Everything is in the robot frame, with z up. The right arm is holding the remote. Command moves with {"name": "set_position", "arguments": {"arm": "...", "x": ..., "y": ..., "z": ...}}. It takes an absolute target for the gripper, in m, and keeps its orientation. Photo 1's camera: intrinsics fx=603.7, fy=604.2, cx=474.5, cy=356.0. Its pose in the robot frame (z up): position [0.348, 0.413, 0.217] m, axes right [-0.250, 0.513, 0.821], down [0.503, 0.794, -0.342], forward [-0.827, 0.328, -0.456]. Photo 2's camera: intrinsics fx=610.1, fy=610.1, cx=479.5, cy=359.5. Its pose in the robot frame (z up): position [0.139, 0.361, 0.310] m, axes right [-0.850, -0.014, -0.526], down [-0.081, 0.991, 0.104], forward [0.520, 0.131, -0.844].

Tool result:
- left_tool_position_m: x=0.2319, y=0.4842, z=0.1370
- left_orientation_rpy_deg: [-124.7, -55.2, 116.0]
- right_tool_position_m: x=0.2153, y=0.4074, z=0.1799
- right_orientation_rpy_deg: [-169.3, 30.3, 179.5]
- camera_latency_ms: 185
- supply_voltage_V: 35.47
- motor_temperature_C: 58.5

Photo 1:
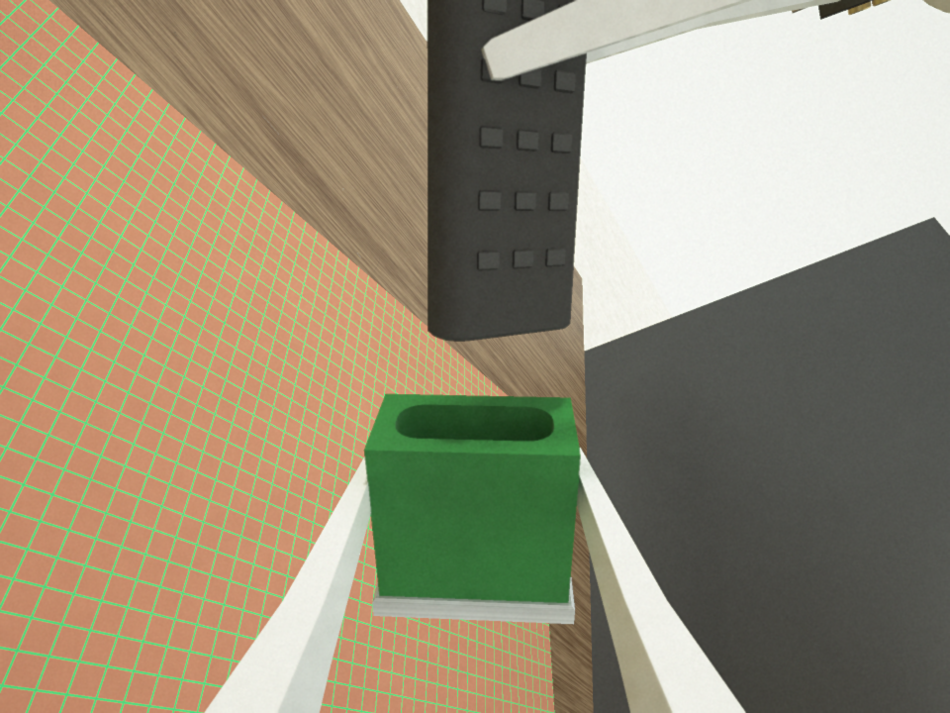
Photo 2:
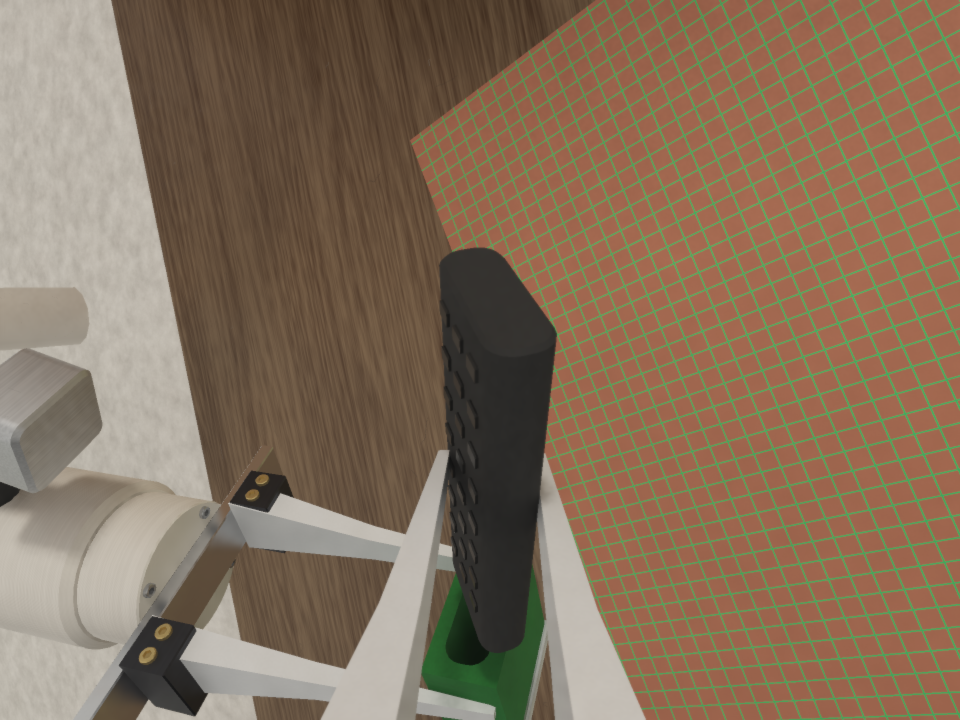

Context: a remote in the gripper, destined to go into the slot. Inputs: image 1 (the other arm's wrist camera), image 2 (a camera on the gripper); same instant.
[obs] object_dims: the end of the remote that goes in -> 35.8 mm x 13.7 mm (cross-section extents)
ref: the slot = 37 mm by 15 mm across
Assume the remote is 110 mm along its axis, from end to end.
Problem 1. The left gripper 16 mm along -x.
{"name": "set_position", "arguments": {"arm": "left", "x": 0.2159, "y": 0.4842, "z": 0.1370}}
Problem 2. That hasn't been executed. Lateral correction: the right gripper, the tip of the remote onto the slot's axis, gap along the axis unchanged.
{"name": "set_position", "arguments": {"arm": "right", "x": 0.2244, "y": 0.4046, "z": 0.1767}}
